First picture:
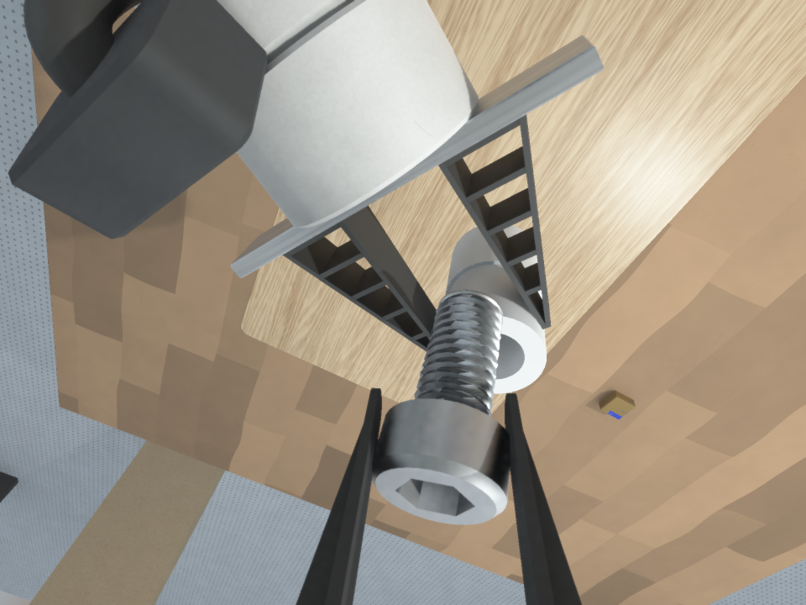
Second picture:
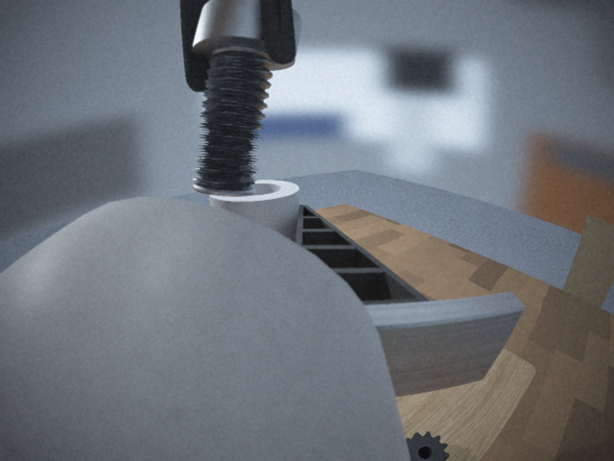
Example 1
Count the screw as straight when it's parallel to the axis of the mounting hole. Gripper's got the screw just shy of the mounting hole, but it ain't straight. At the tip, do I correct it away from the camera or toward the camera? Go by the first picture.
Away
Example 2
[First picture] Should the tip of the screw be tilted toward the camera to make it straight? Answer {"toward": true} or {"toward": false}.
{"toward": false}
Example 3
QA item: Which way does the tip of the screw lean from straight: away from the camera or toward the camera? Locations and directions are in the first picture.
The tip leans 10° toward the camera.
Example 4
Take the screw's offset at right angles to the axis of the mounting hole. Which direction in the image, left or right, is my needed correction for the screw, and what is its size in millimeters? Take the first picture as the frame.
Right, 7.7 mm
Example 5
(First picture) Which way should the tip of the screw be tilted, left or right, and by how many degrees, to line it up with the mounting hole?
Left, 4 degrees
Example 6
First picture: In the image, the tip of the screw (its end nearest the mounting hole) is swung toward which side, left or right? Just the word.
right
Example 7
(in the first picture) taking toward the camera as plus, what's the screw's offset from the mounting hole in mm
+21.8 mm
